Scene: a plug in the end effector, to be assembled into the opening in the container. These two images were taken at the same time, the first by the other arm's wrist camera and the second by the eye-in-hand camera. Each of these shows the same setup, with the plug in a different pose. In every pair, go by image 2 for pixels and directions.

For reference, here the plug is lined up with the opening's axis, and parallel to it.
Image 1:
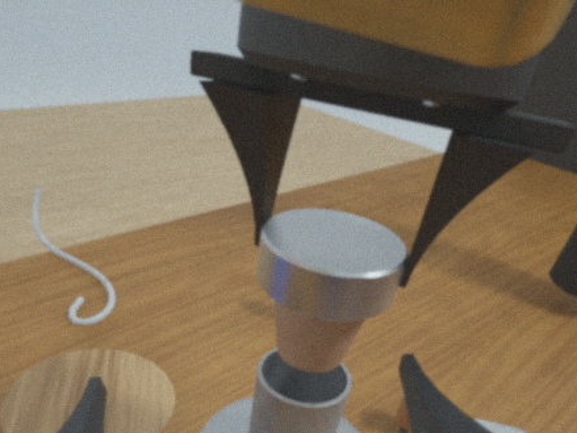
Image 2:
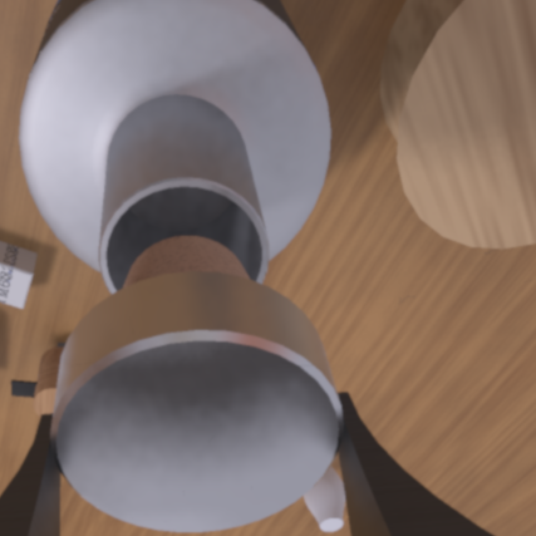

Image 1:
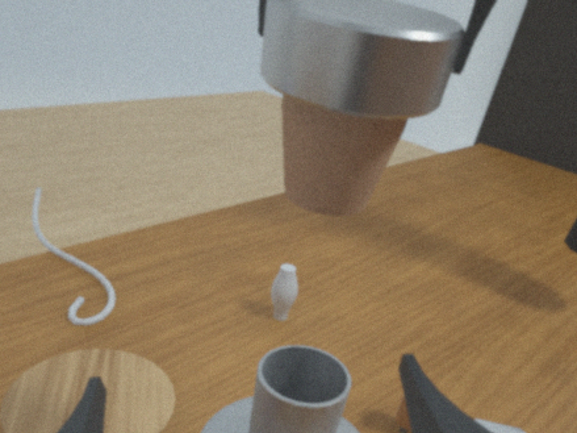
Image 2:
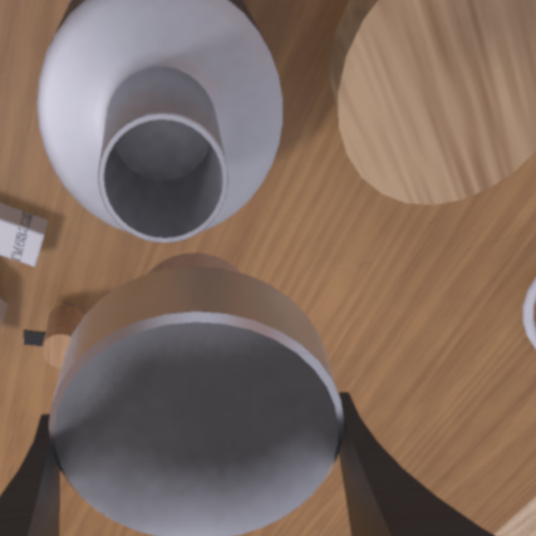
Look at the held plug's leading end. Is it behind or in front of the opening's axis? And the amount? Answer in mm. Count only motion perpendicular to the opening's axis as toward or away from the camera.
0.2 mm in front

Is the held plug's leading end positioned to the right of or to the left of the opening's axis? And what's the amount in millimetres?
5.7 mm right

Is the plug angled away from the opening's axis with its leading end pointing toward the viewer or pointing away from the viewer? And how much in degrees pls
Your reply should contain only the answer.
3.8° away
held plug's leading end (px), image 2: (194, 309)
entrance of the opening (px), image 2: (163, 182)

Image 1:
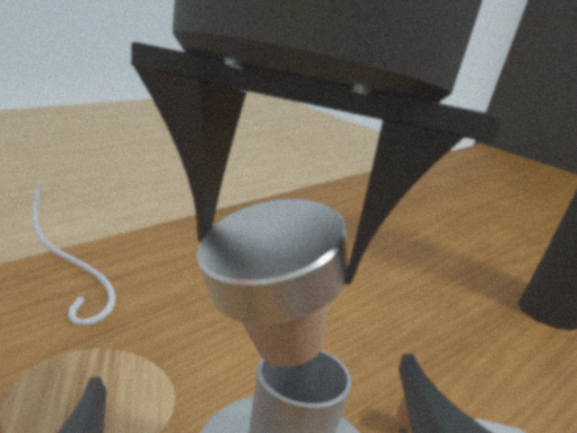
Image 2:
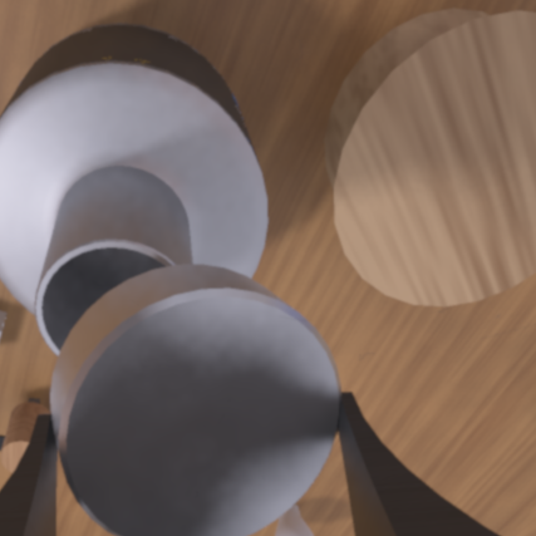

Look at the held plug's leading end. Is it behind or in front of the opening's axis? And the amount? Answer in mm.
2.4 mm in front

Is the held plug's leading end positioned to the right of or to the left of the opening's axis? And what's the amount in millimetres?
7.5 mm right

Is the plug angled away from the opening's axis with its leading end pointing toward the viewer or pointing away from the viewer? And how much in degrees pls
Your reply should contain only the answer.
13.8° away
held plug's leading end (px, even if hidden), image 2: (149, 340)
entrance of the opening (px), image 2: (117, 316)

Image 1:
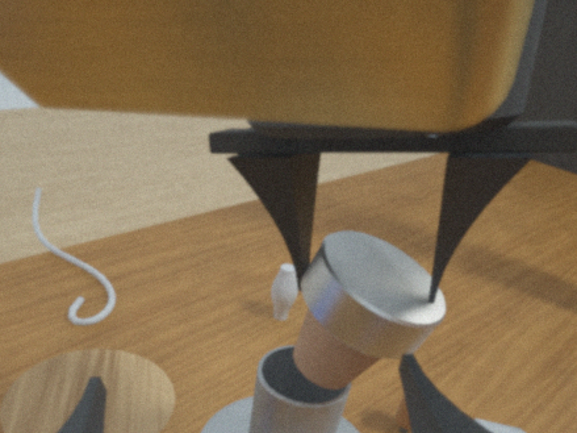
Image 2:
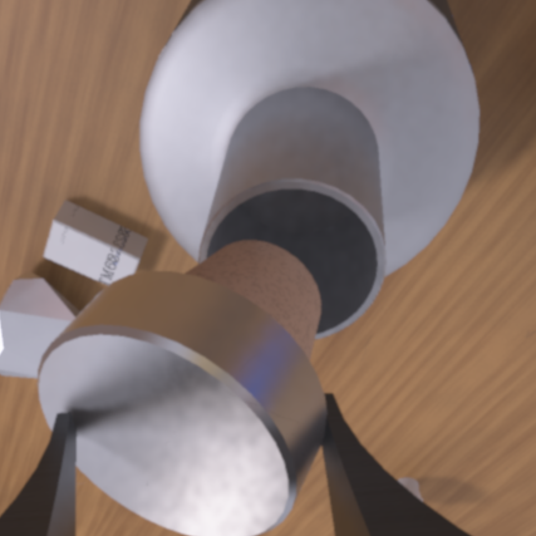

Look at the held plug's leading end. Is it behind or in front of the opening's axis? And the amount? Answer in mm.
4.5 mm behind

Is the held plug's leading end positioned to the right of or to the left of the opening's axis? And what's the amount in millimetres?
5.1 mm left

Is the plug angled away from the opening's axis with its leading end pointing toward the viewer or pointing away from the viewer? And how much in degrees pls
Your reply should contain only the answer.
1.5° toward
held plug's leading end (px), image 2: (261, 297)
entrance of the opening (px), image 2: (290, 270)

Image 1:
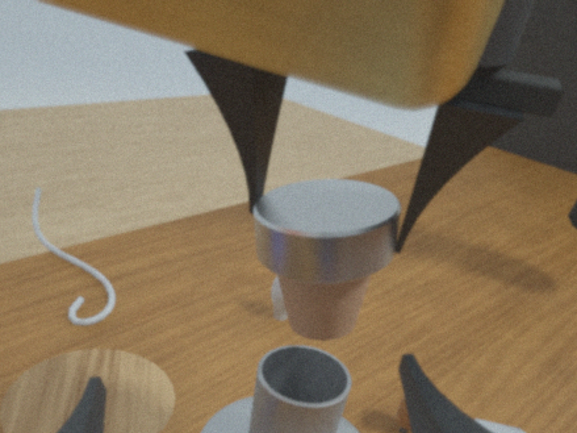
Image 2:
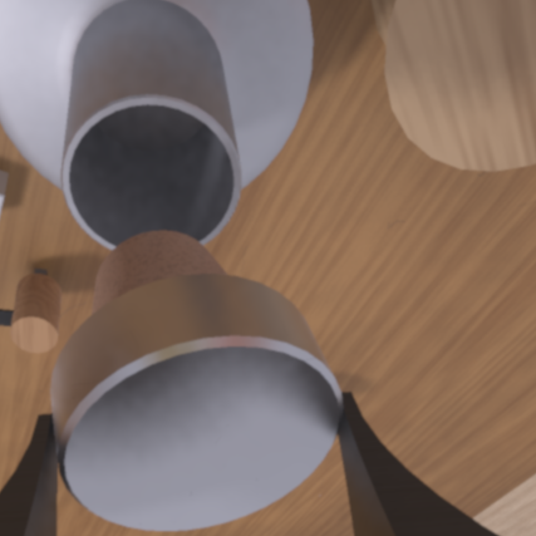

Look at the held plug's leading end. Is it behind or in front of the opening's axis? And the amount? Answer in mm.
10.5 mm behind

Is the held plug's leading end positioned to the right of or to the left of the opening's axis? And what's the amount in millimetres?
0.3 mm right

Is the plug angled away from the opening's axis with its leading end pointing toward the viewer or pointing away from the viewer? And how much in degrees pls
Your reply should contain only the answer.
3.7° away
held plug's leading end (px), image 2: (157, 285)
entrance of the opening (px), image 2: (152, 187)
